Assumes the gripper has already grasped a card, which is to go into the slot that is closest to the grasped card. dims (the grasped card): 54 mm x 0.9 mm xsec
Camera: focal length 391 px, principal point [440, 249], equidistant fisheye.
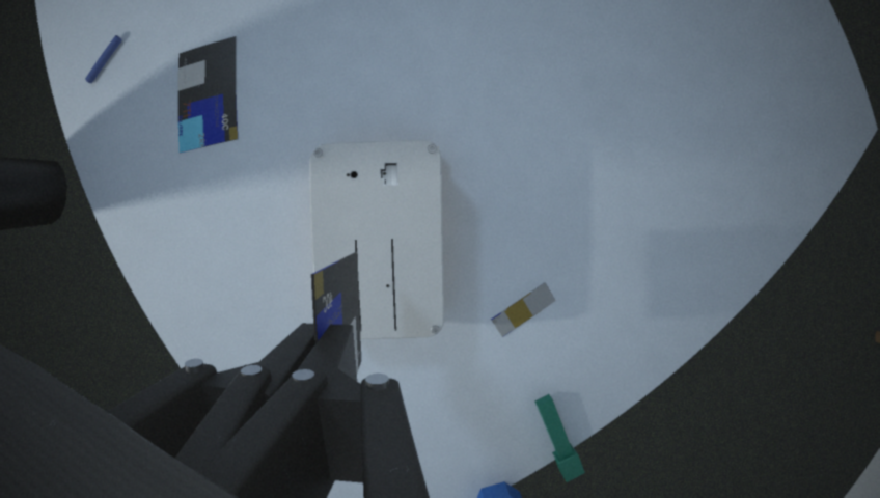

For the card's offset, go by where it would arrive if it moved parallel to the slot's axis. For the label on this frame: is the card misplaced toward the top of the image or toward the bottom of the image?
Bottom

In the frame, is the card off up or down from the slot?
down

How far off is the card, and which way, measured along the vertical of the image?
2.3 mm toward the bottom

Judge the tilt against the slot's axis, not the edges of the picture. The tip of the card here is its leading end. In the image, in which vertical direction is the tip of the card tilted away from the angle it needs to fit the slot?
Down

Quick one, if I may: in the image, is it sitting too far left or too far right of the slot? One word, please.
right
